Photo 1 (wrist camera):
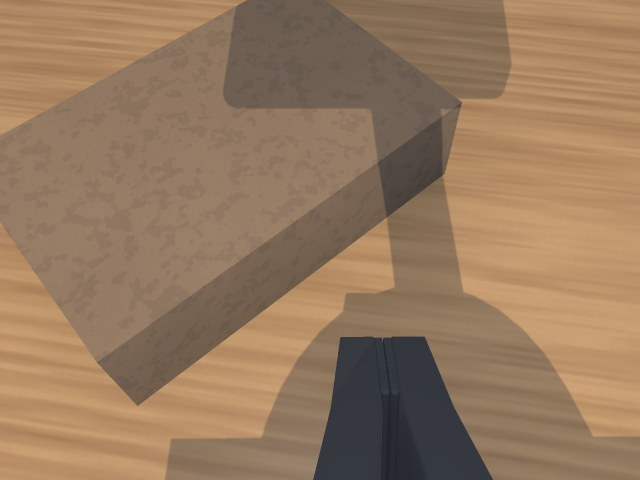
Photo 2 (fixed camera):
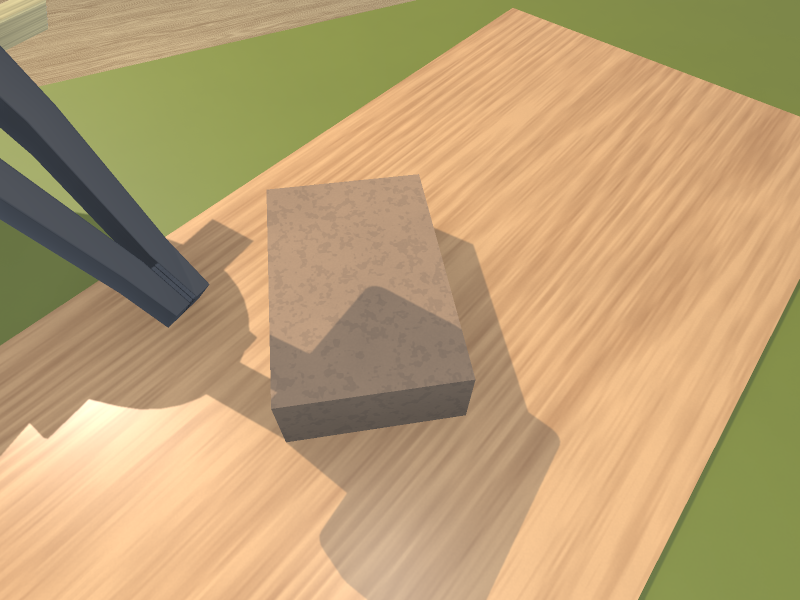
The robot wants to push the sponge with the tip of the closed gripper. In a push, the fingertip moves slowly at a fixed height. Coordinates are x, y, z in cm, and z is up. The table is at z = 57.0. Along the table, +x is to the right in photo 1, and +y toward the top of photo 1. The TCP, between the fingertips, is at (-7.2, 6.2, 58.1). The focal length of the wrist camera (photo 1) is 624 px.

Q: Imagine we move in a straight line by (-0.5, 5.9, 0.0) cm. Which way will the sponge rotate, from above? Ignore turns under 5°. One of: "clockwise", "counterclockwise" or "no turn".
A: counterclockwise

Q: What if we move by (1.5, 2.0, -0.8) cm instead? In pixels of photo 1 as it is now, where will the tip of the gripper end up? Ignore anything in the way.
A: (437, 311)

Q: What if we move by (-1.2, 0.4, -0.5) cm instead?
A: (324, 374)

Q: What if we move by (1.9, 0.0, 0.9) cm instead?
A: (476, 367)

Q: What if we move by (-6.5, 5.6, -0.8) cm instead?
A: (132, 196)
